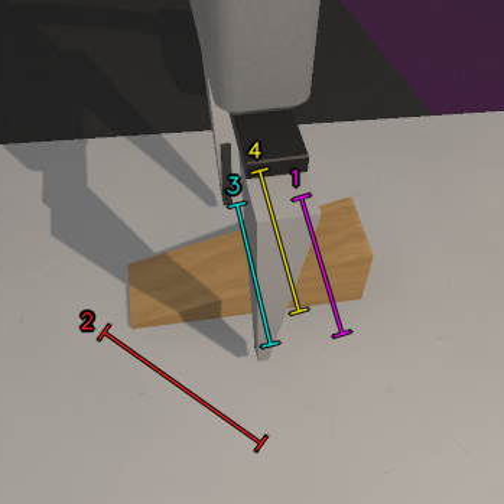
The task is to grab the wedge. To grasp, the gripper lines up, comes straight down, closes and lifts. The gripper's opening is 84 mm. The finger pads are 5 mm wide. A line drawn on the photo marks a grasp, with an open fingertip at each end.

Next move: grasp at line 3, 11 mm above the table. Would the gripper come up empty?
No
